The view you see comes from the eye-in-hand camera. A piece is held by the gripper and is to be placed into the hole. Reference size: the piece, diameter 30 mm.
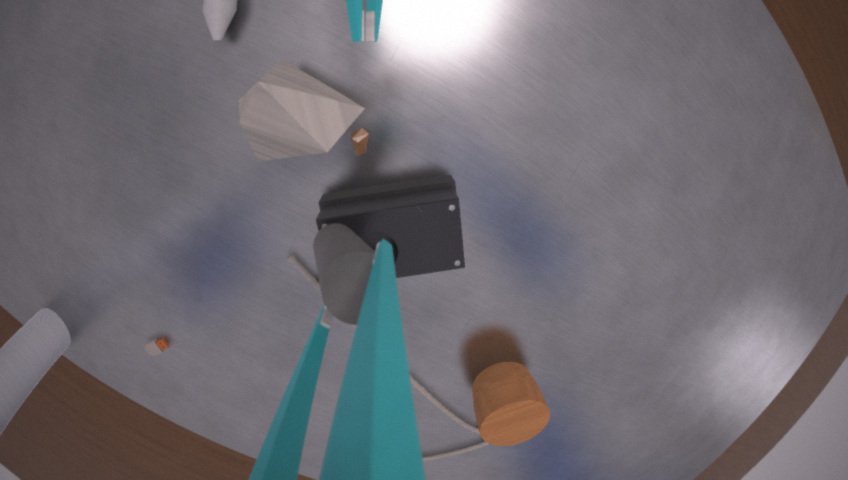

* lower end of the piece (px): x=335, y=246
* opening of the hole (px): x=375, y=252
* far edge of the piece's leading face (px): x=333, y=268
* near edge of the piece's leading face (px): x=338, y=223
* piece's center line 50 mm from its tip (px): x=343, y=260
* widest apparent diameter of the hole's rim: 45 px
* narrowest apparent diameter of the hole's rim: 41 px
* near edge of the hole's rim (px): x=380, y=232
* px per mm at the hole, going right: 1.4
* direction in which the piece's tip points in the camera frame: [-0.31, -0.14, 0.94]
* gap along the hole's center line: 9 mm
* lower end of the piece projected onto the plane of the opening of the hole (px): x=337, y=240
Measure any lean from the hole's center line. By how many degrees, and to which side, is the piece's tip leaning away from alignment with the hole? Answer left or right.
10 degrees, left
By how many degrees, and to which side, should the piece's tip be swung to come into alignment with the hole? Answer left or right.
10 degrees, right
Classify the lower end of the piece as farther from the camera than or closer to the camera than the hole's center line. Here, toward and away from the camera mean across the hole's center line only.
closer
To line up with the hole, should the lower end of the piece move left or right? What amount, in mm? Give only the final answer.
right, 27 mm
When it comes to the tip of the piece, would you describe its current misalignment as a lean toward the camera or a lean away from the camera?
Away
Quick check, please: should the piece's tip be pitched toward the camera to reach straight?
Yes
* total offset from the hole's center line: 28 mm
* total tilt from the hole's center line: 19°
